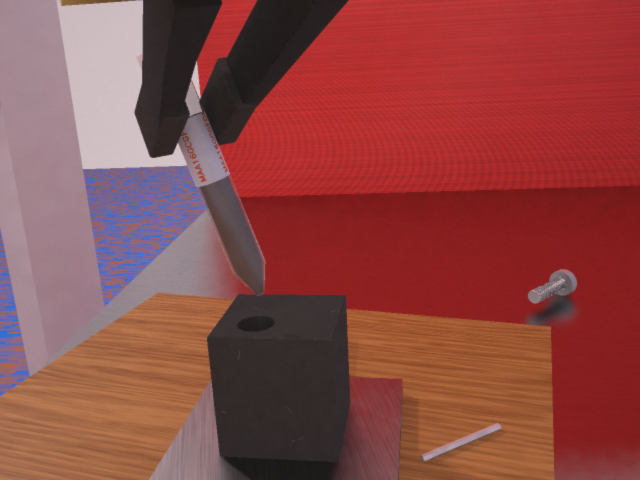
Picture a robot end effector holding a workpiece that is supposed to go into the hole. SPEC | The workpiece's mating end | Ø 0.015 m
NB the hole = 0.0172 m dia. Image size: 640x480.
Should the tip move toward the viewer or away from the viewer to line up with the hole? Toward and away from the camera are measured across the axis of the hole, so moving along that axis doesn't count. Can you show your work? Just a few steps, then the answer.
Tip at (260, 294), hole at (256, 323)
Gap along the axis ≈ 14.9 mm
Pushed straight in, it lands at (262, 324)
Its miss has a component of 1.8 px toward the viewer
Scale that way ≈ 0.9 px/mm
Offset = 1.8 / 0.9 = 2.0 mm
So: away
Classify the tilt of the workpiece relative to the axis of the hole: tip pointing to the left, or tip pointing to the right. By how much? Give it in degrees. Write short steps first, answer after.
Tip at (260, 294)
50 mm back along its center line: (217, 191)
If it were straight, that would be at (251, 184)
The difference has a component of 34.3 px to the left
At about 2.38 px/mm, that's 34.3 / 2.38 = 14.4 mm
Its top leans asin(14.4 / 50) = 17° that way, so its tip points to the right
So: 17° right
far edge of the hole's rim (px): (255, 316)
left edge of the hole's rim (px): (237, 325)
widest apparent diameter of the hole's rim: 38 px
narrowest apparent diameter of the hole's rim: 15 px
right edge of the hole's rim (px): (274, 321)
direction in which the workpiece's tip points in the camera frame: [0.33, 0.90, 0.28]
